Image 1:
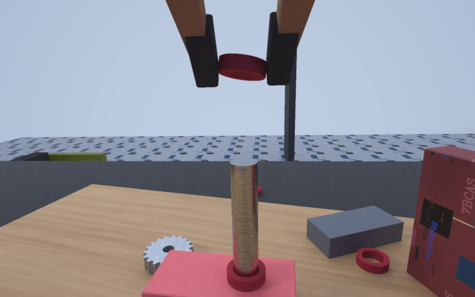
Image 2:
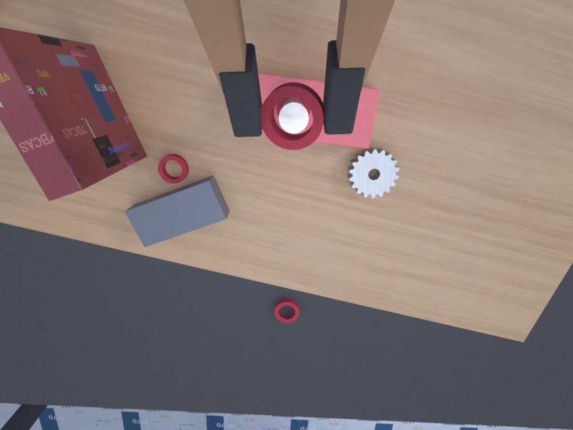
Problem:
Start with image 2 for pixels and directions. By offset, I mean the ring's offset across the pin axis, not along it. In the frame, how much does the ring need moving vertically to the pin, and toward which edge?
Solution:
5 mm, toward the bottom edge

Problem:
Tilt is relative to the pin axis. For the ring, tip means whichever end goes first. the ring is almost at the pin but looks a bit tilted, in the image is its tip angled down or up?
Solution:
its tip is angled up.

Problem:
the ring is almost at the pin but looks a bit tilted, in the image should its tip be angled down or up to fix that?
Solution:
its tip should be angled down.

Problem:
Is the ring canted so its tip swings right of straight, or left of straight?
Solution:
Right
